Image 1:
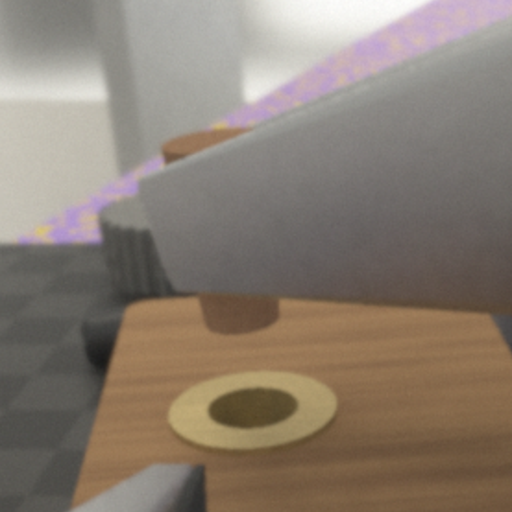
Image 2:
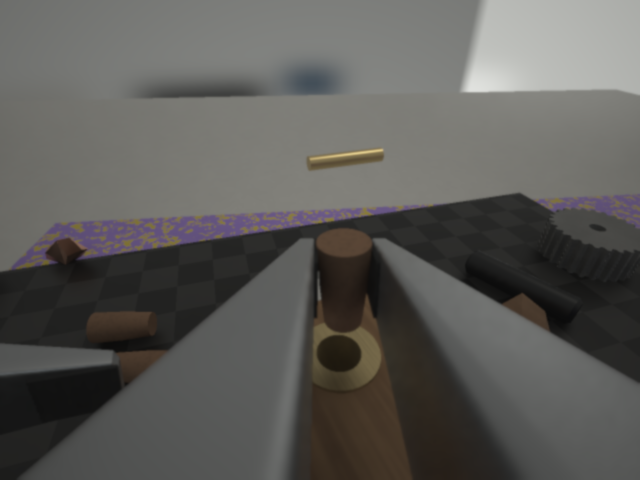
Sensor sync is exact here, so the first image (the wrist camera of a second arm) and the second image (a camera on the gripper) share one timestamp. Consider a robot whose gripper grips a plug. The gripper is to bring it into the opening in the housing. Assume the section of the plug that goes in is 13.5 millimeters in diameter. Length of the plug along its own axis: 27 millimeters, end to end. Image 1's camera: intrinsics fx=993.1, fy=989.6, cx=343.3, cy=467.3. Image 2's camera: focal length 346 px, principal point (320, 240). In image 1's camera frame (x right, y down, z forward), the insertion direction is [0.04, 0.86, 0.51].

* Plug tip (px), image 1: (242, 320)
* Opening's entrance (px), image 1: (253, 407)
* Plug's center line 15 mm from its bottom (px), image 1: (226, 223)
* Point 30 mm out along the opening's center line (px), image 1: (234, 220)
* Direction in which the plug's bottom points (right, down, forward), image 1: [0.10, 0.85, 0.51]
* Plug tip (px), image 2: (342, 319)
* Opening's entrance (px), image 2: (338, 352)
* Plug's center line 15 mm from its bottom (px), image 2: (343, 278)
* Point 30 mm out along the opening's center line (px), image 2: (342, 280)
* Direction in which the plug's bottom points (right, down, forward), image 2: [0.02, 0.86, 0.51]
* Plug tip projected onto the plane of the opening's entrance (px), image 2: (341, 350)
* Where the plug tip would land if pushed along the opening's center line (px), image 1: (251, 404)

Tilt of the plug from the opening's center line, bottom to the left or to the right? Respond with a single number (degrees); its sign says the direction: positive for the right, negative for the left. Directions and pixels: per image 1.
4

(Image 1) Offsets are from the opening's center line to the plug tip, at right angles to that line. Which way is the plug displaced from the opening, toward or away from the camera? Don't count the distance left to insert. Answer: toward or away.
away
